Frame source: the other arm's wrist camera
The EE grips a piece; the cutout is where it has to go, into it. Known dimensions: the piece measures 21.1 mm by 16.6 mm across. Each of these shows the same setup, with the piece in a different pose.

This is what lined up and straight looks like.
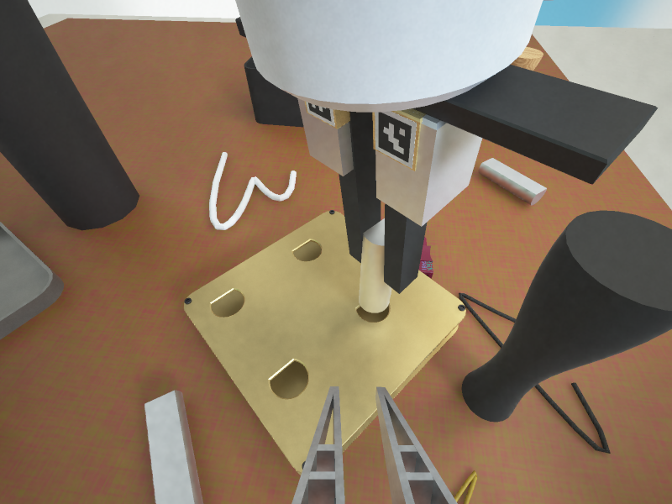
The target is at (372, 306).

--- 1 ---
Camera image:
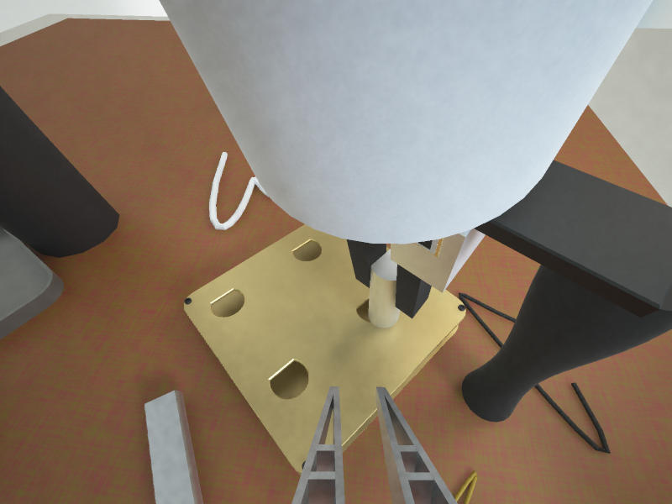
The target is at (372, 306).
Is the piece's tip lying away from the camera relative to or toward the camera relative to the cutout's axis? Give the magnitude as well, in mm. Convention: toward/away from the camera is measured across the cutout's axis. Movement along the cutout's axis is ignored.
Toward, 5.0 mm
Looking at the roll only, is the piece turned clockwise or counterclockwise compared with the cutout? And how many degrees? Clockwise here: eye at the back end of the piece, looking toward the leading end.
0 degrees
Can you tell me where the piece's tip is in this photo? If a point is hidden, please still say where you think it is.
(383, 313)

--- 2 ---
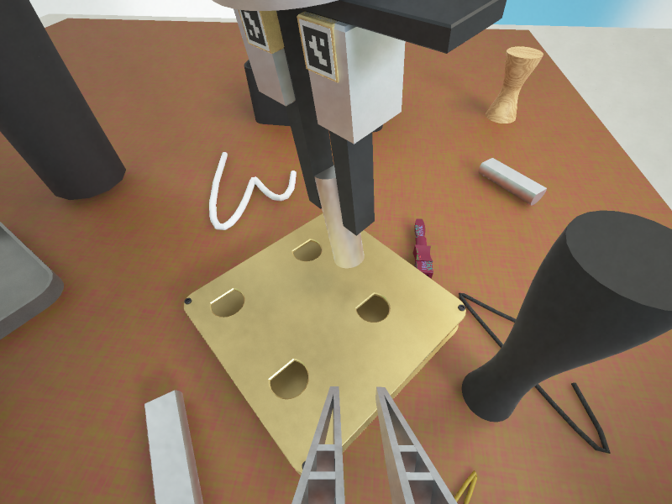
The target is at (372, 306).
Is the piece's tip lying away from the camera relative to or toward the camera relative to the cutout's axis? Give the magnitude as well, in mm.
Away, 23.6 mm
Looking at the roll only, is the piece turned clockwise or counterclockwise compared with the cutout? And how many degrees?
Clockwise, 19 degrees
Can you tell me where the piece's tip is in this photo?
(349, 258)

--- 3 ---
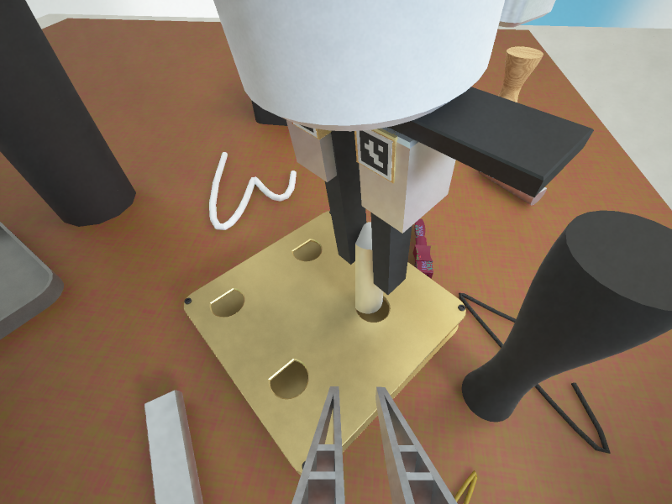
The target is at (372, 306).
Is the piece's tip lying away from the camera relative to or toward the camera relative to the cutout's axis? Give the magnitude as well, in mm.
Away, 3.2 mm
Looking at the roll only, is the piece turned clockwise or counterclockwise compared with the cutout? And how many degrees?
Counterclockwise, 27 degrees
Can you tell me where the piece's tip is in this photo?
(367, 300)
